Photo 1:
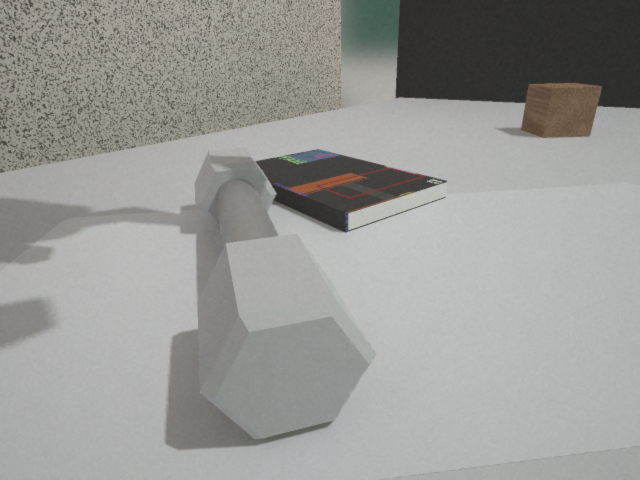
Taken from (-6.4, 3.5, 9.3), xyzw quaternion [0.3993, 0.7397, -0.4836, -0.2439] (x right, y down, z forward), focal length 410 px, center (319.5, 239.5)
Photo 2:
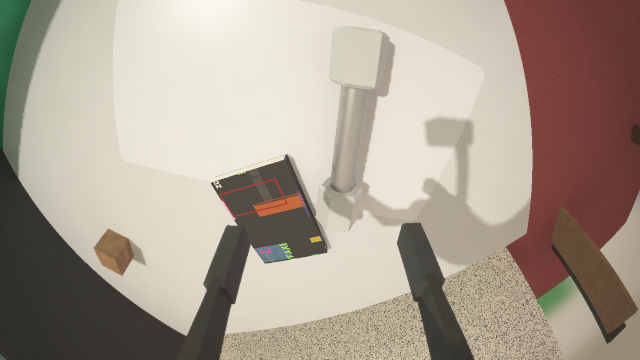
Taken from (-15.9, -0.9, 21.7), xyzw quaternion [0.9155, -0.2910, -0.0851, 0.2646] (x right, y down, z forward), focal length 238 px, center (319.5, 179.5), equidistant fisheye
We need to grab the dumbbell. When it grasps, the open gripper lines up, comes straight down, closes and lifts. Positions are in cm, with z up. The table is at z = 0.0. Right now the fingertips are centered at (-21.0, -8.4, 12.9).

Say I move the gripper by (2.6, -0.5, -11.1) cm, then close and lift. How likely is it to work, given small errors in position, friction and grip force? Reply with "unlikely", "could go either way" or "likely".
could go either way
